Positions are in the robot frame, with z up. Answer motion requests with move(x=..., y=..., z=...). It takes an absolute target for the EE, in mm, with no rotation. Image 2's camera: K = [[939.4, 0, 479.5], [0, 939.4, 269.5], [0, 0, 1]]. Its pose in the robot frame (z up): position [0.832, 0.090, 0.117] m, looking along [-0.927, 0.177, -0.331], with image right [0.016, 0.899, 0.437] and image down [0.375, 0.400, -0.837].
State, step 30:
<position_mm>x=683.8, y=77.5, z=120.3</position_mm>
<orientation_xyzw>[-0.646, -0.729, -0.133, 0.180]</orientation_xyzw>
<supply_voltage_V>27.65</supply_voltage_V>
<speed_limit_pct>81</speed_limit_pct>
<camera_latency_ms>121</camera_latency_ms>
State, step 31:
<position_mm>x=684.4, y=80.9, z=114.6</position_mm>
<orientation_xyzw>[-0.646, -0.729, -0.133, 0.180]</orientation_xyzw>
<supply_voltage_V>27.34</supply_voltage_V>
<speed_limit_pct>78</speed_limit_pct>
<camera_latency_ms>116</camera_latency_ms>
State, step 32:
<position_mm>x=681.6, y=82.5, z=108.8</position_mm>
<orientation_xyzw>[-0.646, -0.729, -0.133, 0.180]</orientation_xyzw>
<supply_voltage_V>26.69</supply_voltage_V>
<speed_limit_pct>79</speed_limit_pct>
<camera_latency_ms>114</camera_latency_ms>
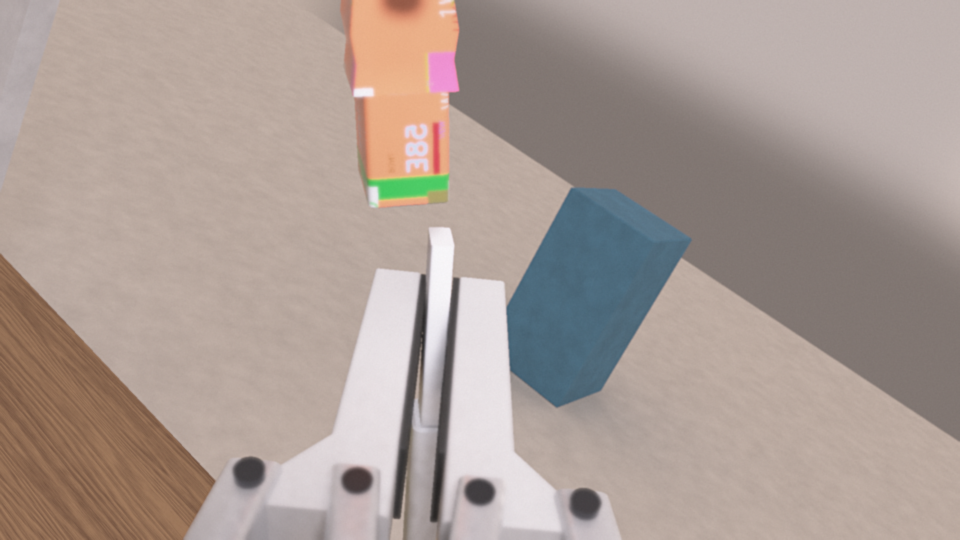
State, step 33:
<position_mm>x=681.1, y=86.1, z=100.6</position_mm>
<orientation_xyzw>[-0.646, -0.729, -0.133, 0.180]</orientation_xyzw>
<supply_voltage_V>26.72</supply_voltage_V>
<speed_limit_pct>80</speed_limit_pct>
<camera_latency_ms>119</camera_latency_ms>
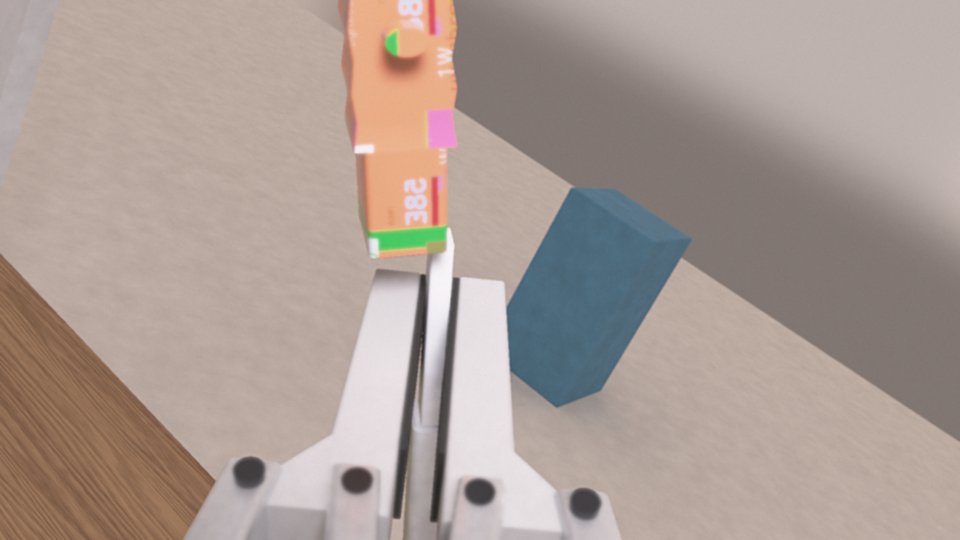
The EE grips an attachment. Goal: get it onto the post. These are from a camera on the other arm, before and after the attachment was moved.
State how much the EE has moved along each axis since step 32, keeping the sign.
x=-0.5, y=3.6, z=-8.2

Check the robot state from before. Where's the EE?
x=681.1, y=86.1, z=100.6

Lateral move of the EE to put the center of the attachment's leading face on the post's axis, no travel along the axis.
move(x=678.7, y=92.4, z=103.2)
